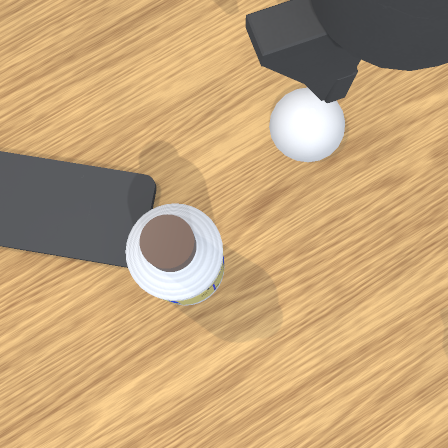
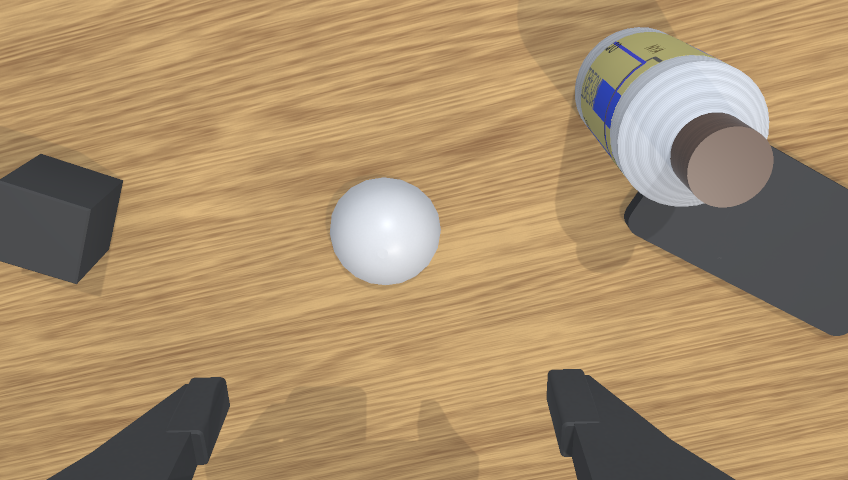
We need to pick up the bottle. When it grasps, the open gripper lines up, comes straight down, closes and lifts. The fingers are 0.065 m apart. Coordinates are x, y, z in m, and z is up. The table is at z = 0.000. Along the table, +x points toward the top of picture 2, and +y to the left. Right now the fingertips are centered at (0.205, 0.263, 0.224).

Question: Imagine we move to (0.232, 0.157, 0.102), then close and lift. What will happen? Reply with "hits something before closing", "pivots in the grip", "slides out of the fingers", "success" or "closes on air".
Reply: slides out of the fingers
